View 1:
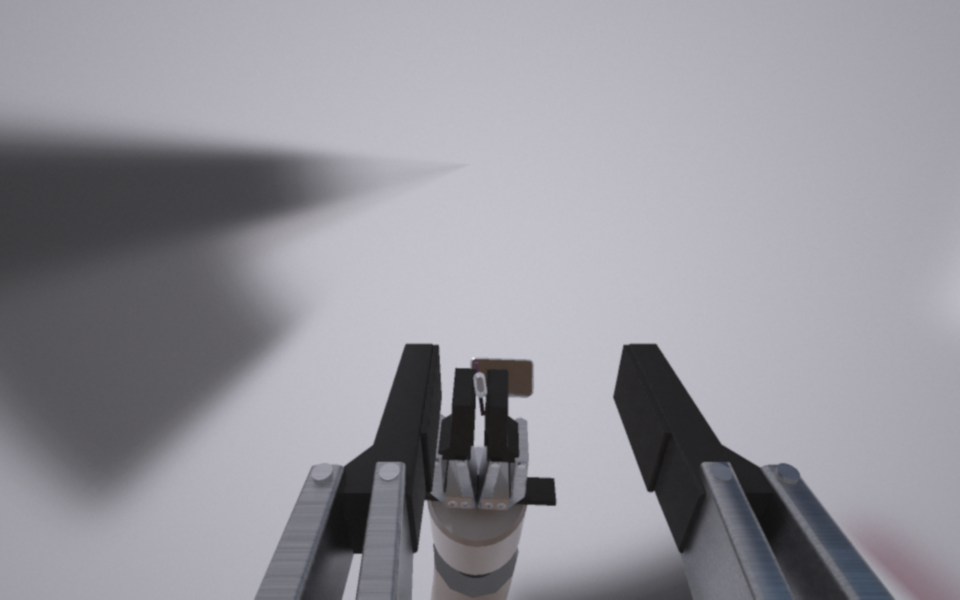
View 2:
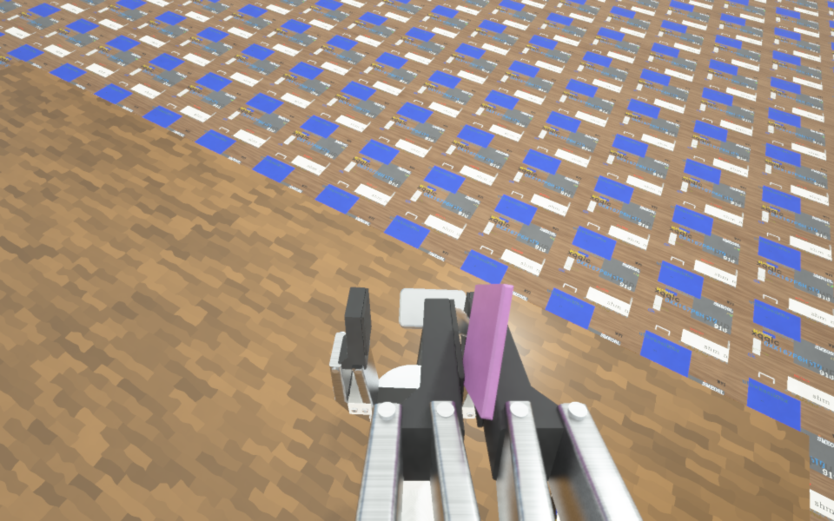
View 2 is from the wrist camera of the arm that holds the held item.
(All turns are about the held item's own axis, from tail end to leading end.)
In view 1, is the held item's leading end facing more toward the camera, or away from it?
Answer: toward

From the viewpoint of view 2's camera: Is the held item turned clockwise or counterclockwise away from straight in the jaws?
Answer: clockwise

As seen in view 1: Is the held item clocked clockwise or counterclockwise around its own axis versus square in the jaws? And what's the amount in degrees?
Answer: counterclockwise, 10°

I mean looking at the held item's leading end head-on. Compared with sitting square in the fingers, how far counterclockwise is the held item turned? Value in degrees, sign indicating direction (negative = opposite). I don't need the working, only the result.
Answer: 10

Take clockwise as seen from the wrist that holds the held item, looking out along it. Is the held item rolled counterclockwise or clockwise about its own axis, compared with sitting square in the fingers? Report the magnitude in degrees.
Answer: clockwise, 10°
